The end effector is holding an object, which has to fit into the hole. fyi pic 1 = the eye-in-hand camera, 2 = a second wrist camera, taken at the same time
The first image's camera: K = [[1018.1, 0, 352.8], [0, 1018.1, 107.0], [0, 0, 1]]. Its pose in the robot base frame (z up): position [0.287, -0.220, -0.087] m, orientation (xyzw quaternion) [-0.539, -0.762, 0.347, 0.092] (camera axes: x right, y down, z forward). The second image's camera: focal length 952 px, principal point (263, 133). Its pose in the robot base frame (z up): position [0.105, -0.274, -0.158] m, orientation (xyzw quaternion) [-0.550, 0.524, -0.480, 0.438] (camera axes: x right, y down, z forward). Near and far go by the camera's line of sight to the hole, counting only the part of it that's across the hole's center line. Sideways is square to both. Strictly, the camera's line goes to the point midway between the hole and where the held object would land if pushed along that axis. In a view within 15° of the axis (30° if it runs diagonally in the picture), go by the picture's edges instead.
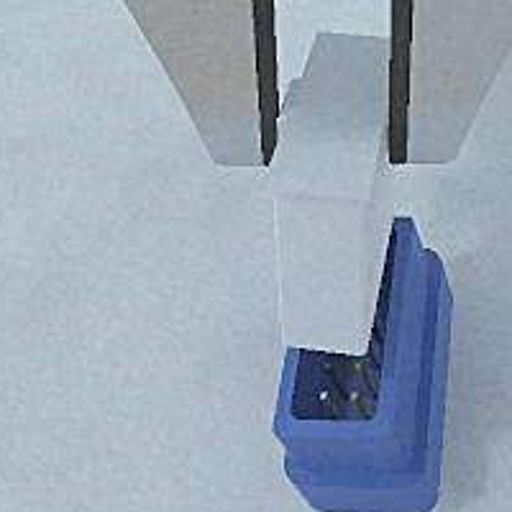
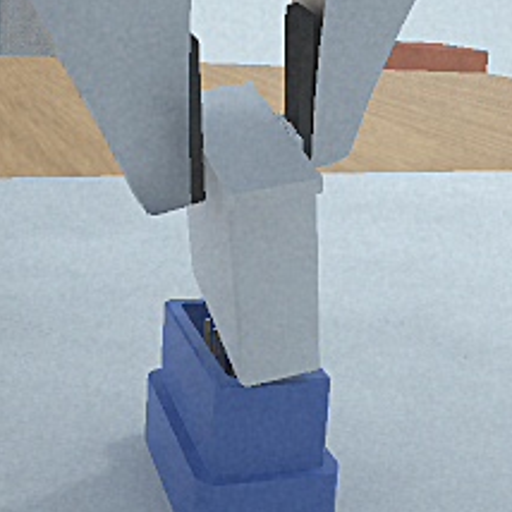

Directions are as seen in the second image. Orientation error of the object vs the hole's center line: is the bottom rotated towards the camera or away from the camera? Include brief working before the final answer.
If it were straight, the object would be seen about 70° from end-on
It's seen about 53° from end-on
Its top leans 70 - 53 = 17° towards the camera, so its bottom points away from the camera
Answer: Away

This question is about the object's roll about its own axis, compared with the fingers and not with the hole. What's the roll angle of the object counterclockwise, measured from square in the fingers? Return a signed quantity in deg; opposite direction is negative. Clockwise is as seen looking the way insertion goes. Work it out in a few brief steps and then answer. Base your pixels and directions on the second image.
Across its bottom, its midline runs from (214, 323) to (288, 307)
Square in the fingers, that would run from (216, 328) to (285, 303)
So it's rolled about 11° clockwise
Answer: -11

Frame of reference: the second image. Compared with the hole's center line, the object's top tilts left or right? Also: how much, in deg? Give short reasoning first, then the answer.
Bottom at (251, 315)
20 mm back along its center line: (244, 192)
If it were straight, that would be at (261, 176)
The difference has a component of 16.0 px left
At about 7.47 px/mm, that's 16.0 / 7.47 = 2.1 mm
Its top leans asin(2.1 / 20) = 6° that way, so its bottom points right
Answer: 6 degrees left

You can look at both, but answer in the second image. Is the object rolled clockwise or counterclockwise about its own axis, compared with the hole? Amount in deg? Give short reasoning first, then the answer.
Across its bottom, its midline runs from (214, 323) to (288, 307)
Matched to the hole, that would run from (214, 324) to (288, 307)
So it's rolled about 0°
Answer: 0 degrees

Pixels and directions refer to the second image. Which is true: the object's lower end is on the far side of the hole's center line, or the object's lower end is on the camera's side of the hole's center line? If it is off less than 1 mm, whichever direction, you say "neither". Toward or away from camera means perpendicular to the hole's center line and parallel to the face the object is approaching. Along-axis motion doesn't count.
Camera's side

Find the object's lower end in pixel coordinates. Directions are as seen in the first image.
(342, 271)

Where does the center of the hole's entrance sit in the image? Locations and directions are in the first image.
(346, 318)

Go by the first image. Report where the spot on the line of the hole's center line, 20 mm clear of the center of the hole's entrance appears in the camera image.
(307, 240)

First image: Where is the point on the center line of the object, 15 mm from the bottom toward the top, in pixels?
(341, 188)

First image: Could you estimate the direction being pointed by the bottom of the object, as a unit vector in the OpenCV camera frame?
[0.00, 0.80, 0.60]

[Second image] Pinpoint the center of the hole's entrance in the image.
(240, 334)

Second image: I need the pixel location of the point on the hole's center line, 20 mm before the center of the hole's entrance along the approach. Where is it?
(249, 200)

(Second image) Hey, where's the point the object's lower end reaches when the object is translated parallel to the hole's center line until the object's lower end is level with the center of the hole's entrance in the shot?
(249, 346)

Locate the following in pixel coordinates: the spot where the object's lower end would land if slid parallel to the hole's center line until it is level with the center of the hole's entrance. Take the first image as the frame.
(350, 288)

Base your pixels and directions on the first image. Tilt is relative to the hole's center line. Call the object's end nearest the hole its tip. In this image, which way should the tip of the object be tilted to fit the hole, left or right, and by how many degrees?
Right, 17 degrees

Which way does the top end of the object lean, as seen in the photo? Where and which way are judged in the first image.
Right
